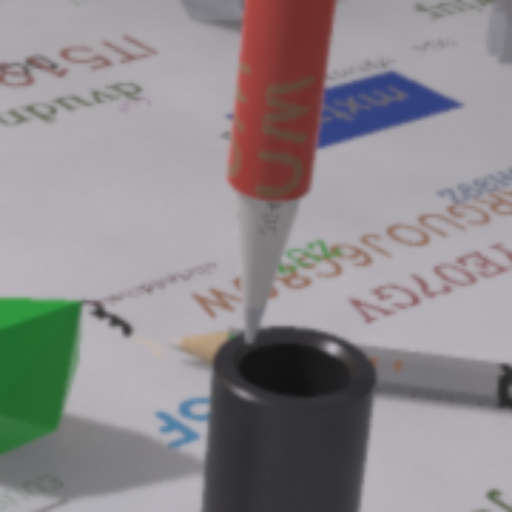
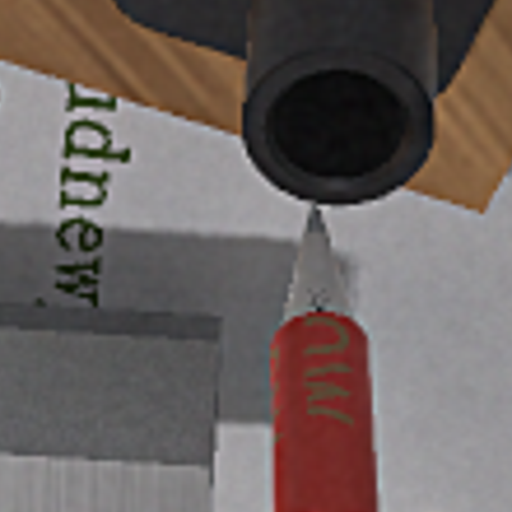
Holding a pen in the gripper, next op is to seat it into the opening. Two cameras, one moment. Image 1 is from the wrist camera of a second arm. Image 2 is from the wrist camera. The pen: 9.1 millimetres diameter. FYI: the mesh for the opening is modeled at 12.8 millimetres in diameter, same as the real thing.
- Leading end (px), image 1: (249, 341)
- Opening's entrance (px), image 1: (295, 364)
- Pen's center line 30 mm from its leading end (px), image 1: (280, 90)
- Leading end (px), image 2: (314, 209)
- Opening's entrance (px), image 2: (338, 131)
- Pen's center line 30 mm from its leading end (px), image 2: (323, 428)
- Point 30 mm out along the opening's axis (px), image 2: (332, 340)
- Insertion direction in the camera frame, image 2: [0.05, -0.75, 0.65]
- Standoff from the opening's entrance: 4 mm
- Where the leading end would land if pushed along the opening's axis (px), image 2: (315, 181)
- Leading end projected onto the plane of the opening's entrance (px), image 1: (246, 375)
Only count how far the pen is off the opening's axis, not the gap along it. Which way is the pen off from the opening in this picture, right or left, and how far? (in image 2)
Left, 2 mm
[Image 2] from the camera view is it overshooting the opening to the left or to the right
to the left
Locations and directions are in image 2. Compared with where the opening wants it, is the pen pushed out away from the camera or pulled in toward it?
Pushed out
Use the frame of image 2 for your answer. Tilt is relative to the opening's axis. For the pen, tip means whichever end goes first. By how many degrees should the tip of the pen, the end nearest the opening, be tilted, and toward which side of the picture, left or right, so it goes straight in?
3° to the right
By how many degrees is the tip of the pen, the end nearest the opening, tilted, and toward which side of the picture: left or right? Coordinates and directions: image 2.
3° to the left
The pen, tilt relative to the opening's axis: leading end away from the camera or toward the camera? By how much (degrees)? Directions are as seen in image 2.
Toward, 1°
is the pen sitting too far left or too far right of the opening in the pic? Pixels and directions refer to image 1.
too far left
